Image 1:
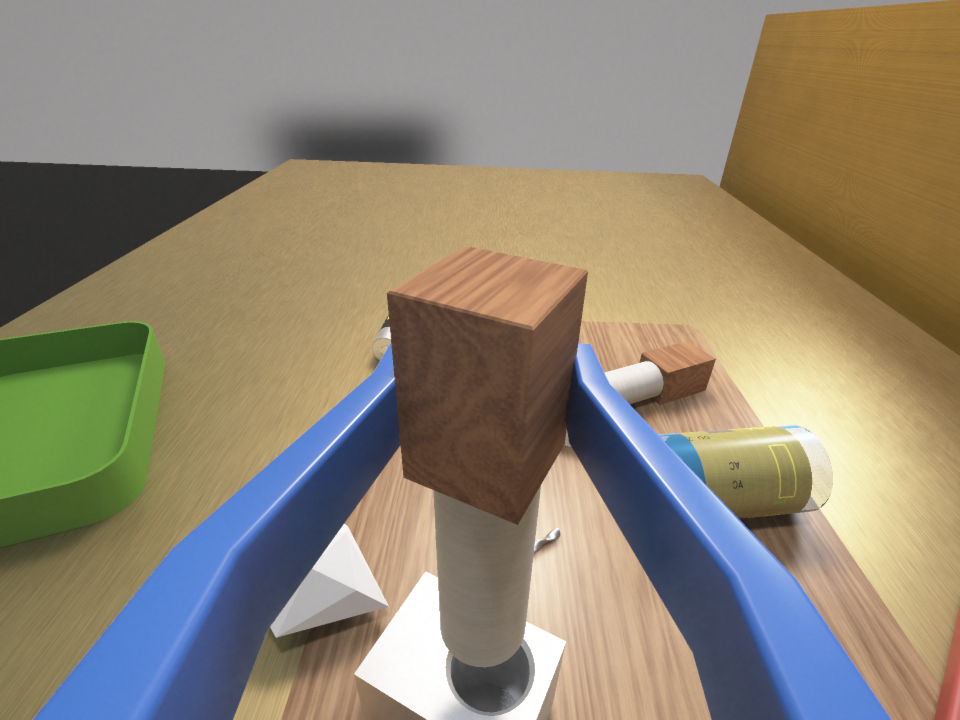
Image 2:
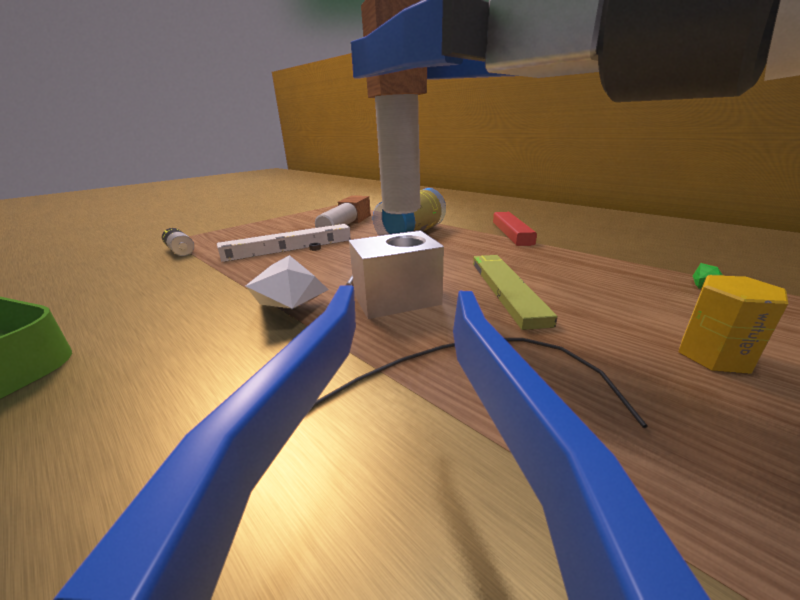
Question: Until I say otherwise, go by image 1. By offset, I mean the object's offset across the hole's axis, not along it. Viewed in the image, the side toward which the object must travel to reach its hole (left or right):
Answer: Right
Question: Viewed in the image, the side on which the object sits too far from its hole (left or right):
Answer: Left
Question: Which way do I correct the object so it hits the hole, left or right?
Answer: right
